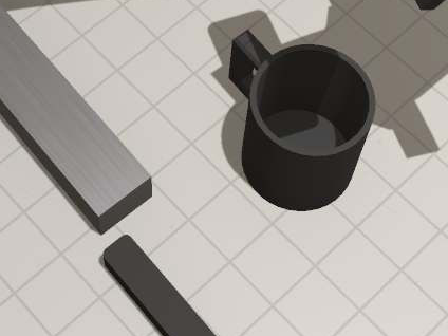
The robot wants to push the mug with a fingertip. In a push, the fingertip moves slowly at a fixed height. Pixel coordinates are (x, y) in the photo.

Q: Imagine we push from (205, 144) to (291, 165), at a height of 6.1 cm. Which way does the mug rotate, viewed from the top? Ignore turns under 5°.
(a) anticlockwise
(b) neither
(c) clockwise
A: a
